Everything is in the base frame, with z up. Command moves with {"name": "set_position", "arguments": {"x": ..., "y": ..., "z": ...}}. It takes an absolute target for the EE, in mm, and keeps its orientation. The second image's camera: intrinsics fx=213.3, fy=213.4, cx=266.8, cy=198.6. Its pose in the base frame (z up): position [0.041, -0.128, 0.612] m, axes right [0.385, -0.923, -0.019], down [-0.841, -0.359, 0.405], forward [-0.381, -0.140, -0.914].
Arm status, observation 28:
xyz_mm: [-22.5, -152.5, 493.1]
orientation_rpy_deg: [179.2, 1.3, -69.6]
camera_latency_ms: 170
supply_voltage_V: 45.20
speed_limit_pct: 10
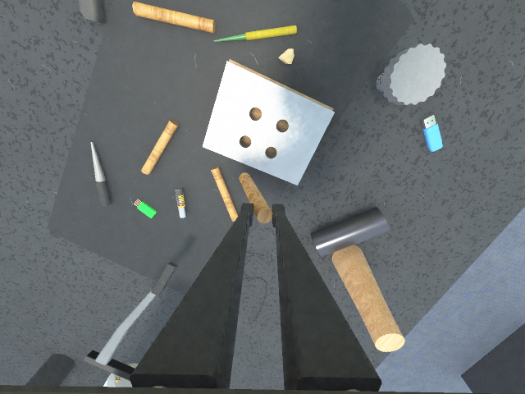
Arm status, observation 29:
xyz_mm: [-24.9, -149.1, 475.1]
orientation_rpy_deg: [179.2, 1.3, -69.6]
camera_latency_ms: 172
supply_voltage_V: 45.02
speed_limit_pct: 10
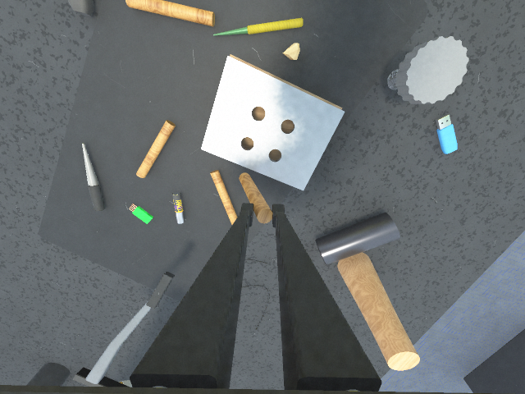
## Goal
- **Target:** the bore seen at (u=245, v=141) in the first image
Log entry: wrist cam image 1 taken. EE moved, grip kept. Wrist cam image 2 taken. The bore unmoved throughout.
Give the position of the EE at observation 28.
[-22.5, -152.5, 493.1]

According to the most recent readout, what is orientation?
[179.2, 1.3, -69.6]

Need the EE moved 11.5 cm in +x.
{"name": "set_position", "arguments": {"x": 90.1, "y": -149.1, "z": 475.1}}
